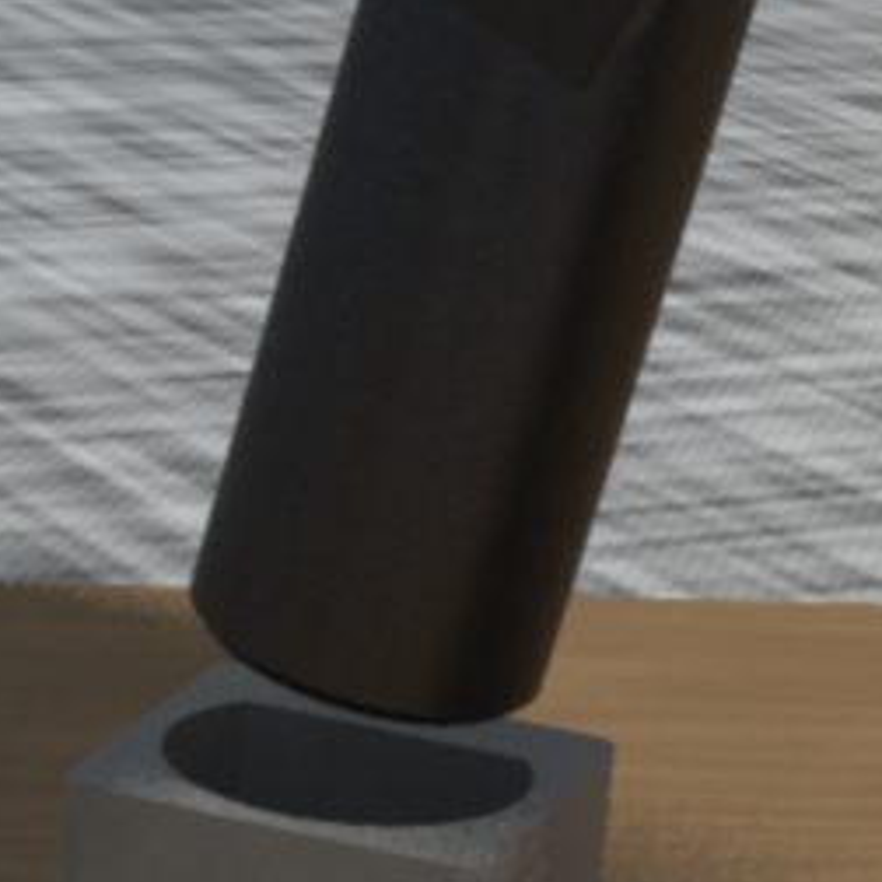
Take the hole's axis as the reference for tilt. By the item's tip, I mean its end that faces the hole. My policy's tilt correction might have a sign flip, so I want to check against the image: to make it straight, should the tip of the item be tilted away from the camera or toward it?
The tip should be tilted toward the camera.
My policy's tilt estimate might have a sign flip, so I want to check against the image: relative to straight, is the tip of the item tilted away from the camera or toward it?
The tip is tilted away from the camera.
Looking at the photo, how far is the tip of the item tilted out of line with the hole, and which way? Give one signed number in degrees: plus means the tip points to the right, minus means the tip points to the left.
-10°
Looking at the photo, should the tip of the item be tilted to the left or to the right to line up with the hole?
To the right.
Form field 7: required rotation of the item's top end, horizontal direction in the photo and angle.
Left, 10°
